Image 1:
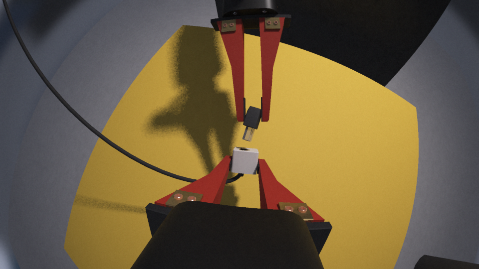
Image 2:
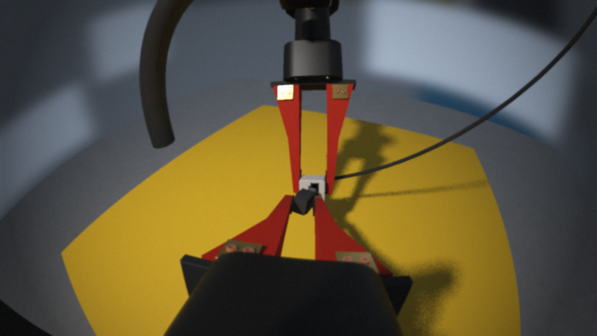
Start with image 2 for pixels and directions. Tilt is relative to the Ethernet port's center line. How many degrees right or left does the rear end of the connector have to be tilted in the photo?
11° right.

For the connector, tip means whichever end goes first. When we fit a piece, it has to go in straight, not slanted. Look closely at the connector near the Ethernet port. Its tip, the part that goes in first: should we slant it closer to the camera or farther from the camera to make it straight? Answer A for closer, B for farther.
B

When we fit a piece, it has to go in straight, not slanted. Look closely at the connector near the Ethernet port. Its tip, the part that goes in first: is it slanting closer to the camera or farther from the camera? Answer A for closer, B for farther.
A

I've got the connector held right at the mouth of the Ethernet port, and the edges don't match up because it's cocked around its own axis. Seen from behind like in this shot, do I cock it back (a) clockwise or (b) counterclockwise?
b

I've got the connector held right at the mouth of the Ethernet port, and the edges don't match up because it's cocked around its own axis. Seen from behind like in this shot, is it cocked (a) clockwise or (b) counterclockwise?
a

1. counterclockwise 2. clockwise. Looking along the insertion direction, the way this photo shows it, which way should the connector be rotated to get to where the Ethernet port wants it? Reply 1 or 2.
1
